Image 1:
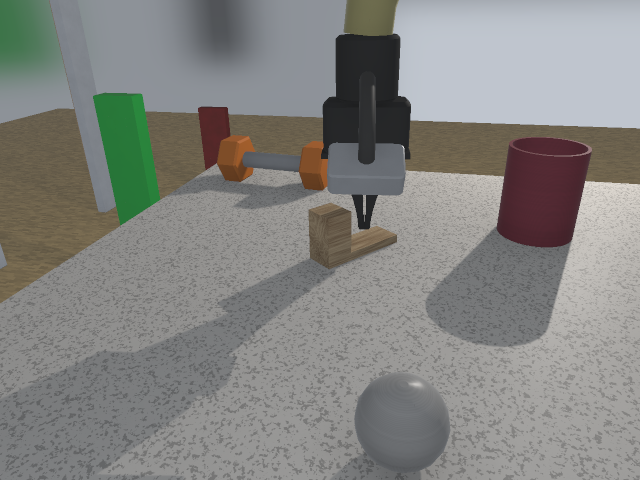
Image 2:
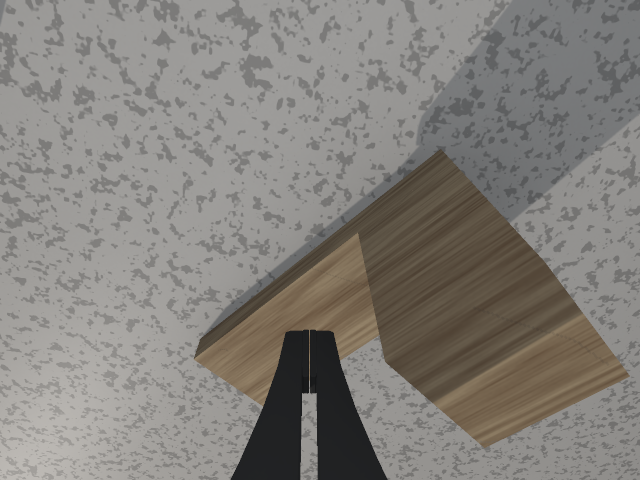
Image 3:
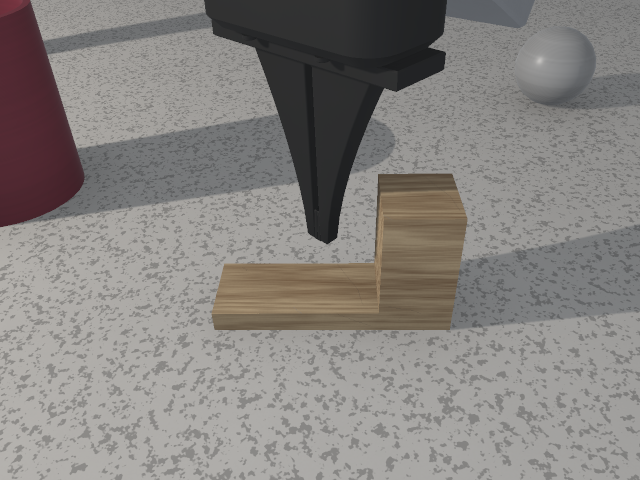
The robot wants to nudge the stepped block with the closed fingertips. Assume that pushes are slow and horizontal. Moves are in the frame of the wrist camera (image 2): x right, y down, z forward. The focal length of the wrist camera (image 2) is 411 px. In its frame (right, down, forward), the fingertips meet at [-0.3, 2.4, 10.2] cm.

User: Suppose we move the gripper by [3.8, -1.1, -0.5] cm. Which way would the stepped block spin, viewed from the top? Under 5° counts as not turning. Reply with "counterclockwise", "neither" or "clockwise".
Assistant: neither

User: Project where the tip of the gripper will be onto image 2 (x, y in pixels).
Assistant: [469, 298]

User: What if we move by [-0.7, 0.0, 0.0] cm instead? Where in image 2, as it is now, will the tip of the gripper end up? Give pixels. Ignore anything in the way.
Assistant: [280, 337]

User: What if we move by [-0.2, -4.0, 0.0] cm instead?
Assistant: [300, 178]

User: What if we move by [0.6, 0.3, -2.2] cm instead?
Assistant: [335, 379]

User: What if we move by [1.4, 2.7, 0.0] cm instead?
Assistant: [367, 446]

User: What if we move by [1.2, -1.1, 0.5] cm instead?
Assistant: [355, 290]
